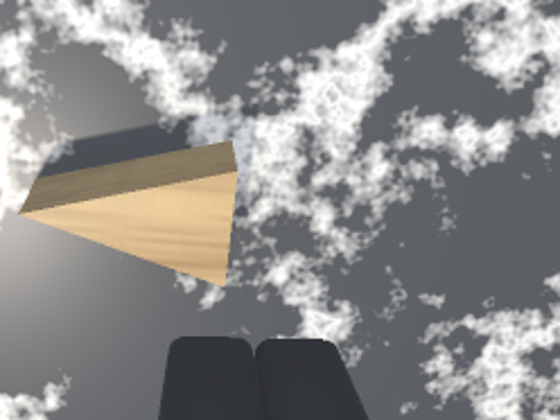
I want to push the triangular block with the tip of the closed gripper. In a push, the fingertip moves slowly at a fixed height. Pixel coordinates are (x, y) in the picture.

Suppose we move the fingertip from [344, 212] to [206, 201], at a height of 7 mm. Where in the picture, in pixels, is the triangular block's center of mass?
[161, 206]

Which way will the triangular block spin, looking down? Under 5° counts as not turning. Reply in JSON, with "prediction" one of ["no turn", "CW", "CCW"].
{"prediction": "no turn"}
